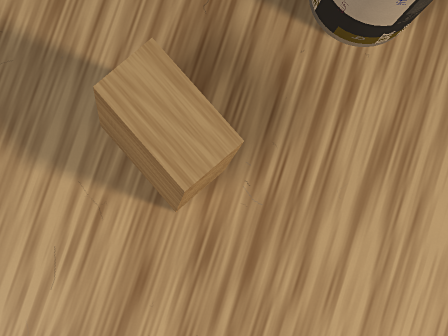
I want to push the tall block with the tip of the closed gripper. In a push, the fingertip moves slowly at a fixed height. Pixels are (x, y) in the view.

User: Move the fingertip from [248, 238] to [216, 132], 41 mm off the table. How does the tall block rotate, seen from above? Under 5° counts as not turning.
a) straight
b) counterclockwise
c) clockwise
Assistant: b

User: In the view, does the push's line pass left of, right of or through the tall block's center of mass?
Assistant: Right of it

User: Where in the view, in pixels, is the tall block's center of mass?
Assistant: [164, 132]

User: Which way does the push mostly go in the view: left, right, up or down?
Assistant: up
